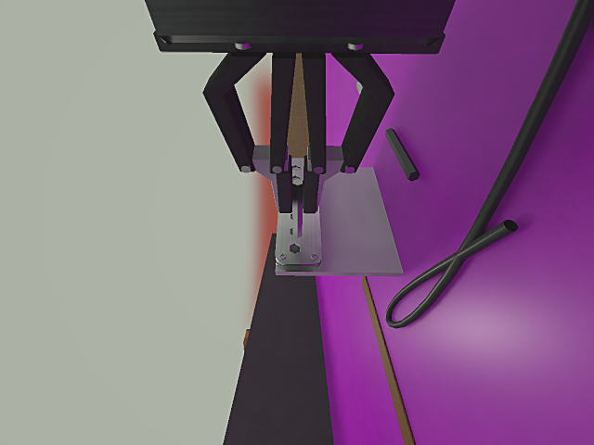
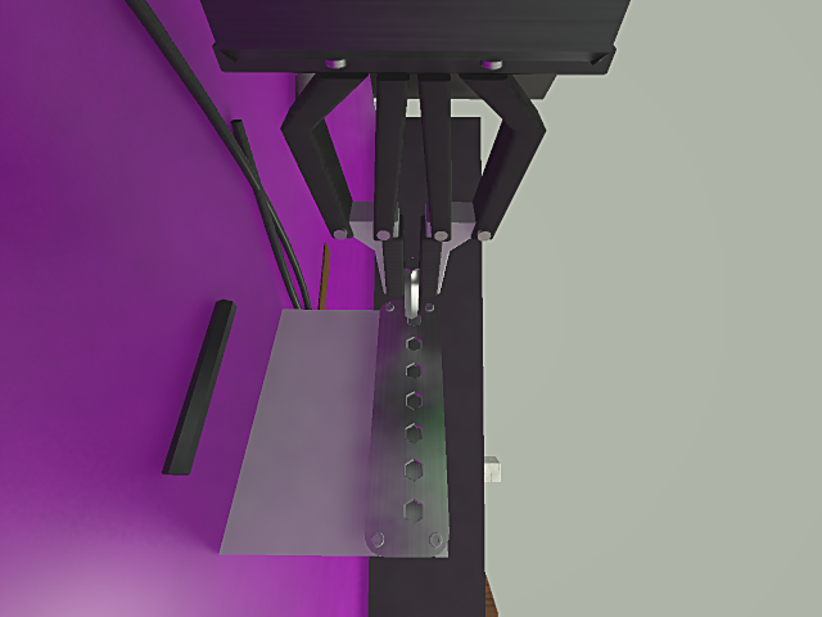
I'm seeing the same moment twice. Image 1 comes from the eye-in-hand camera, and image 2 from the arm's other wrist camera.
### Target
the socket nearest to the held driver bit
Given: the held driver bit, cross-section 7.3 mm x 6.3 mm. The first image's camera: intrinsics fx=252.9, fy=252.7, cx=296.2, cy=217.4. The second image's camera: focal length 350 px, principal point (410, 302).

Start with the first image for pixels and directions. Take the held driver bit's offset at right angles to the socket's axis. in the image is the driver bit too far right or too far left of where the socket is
too far right
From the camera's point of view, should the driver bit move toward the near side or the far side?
Toward the near side.
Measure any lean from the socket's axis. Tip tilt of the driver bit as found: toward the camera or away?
As found, the tip is tilted 7° toward the camera.
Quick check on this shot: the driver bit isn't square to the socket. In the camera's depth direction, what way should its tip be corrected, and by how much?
Away from the camera, 7°
